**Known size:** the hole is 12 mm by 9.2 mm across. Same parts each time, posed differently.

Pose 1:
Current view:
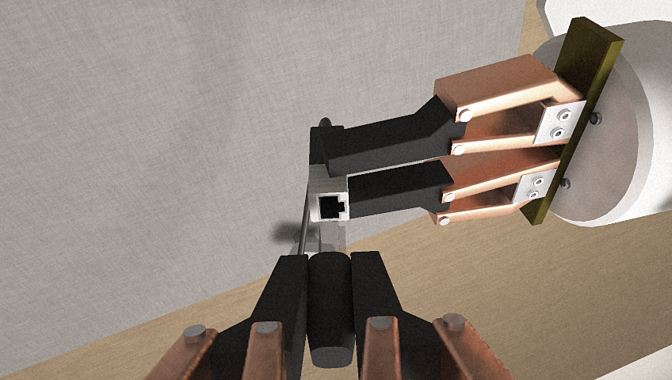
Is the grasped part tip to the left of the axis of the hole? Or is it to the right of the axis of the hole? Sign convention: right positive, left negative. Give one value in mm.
0
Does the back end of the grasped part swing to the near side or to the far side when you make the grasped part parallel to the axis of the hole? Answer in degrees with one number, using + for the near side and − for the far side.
0.0
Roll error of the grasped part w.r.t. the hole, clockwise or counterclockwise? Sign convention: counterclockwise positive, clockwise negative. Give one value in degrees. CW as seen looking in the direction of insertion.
0.0
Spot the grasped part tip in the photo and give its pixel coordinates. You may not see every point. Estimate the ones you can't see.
[329, 230]
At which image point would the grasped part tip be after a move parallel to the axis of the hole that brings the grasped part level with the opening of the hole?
[329, 207]

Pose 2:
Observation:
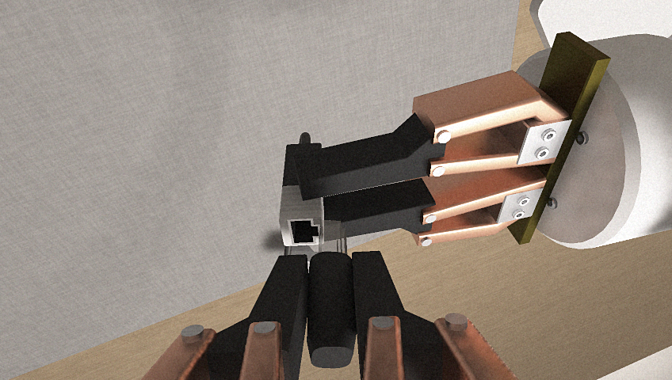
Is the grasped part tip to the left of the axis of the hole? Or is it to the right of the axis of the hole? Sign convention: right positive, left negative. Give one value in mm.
10
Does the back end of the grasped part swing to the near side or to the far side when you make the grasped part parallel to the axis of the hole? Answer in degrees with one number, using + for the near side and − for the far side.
0.0
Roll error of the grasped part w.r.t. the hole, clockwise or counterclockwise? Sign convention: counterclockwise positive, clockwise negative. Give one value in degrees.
-9.7
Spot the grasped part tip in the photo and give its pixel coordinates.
[329, 230]
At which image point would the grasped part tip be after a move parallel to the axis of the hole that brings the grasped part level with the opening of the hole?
[329, 229]

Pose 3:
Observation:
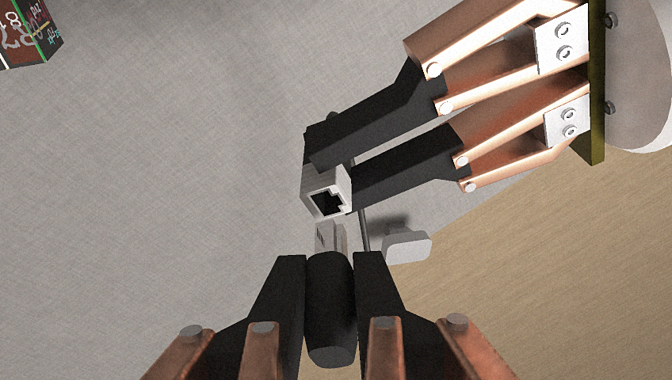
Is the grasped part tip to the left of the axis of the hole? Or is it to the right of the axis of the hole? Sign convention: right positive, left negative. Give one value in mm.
2
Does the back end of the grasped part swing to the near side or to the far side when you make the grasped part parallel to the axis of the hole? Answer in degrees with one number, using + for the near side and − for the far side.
-0.7
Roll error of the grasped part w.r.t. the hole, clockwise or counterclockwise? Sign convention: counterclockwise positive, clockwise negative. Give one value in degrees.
-5.7
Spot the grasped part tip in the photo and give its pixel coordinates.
[329, 230]
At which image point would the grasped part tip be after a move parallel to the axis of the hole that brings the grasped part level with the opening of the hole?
[330, 210]

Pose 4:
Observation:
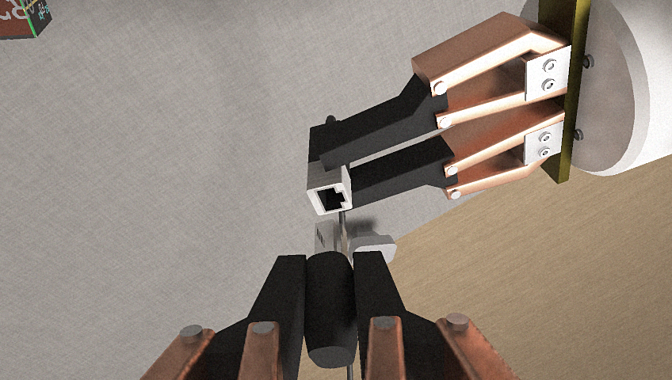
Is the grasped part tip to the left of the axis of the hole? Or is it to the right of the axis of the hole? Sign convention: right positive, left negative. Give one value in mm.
0
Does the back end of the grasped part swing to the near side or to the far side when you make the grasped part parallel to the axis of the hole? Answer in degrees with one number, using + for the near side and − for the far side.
-0.1
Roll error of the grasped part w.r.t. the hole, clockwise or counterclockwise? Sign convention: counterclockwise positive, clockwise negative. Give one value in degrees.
1.9
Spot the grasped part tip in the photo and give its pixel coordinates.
[329, 230]
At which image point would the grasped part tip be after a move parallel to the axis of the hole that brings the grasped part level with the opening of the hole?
[329, 191]
